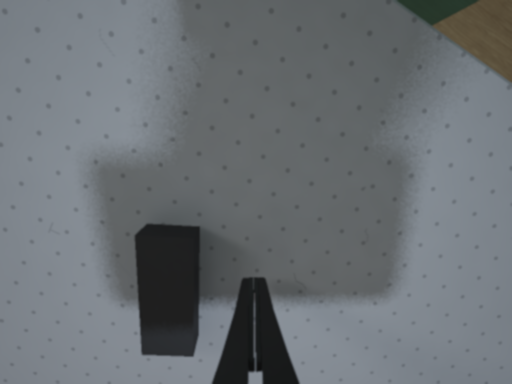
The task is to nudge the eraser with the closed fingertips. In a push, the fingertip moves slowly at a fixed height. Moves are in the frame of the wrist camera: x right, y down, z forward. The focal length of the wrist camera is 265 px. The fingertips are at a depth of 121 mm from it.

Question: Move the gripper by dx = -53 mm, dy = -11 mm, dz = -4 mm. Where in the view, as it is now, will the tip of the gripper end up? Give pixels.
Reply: (133, 259)

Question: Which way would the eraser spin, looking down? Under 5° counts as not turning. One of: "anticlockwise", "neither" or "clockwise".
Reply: anticlockwise

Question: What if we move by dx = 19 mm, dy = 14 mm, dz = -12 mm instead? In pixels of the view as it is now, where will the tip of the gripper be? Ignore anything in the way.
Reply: (300, 325)

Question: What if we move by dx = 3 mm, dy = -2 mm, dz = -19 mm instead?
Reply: (262, 293)

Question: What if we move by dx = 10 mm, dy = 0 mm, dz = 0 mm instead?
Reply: (274, 281)

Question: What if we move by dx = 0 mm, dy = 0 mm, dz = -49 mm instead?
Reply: (252, 342)

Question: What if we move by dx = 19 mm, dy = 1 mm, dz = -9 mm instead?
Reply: (298, 291)
